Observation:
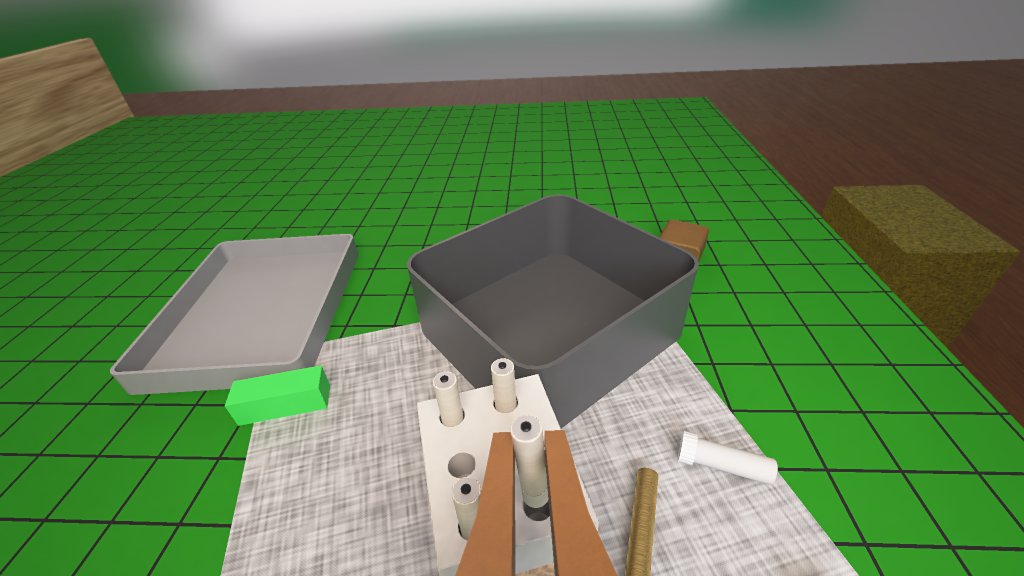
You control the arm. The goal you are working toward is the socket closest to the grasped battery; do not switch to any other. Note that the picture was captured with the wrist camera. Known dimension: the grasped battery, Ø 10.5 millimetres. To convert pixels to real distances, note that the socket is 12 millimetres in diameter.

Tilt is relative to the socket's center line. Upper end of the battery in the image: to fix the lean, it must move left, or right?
right
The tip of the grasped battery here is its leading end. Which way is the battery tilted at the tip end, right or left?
Right
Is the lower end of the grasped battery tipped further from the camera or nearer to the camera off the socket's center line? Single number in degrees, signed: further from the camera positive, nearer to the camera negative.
+1
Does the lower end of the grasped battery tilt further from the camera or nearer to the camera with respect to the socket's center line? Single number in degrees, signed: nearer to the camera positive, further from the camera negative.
-1
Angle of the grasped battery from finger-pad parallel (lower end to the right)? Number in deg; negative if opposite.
+3
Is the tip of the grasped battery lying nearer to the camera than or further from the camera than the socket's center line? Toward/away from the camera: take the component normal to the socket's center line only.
nearer
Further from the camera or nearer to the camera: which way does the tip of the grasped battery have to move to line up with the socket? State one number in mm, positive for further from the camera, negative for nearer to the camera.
+0.7
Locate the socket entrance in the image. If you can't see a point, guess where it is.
x=538, y=505
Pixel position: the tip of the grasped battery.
x=536, y=494
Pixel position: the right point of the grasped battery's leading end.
x=549, y=494
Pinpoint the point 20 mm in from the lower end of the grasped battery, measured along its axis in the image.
x=531, y=467
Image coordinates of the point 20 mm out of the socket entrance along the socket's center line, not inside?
x=537, y=478
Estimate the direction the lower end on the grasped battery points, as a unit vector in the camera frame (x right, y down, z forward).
[0.11, 0.78, 0.62]
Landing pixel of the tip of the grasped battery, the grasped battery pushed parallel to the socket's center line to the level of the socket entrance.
x=536, y=507
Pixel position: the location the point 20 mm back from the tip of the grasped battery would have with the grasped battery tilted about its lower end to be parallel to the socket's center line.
x=535, y=466
